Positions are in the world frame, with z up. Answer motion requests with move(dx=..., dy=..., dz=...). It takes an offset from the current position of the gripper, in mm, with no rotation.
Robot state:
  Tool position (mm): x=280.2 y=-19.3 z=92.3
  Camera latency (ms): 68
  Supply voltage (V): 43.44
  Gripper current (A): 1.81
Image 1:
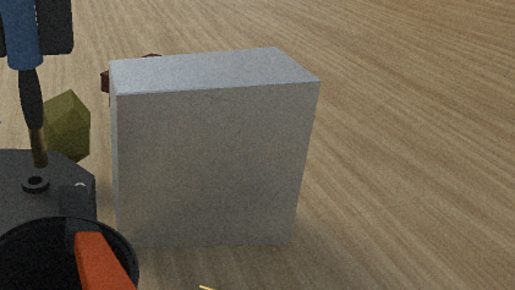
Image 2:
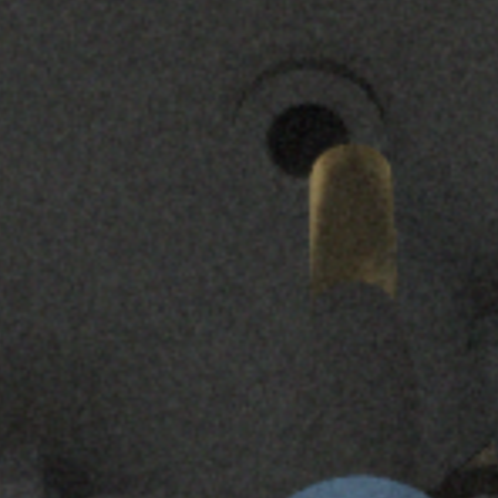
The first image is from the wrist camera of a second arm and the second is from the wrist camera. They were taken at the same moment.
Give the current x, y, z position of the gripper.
x=280.2 y=-19.3 z=92.3
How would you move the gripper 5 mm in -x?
move(dx=-5.0, dy=0.0, dz=0.0)
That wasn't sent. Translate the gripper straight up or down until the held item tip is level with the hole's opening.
move(dx=0.0, dy=0.0, dz=-8.3)
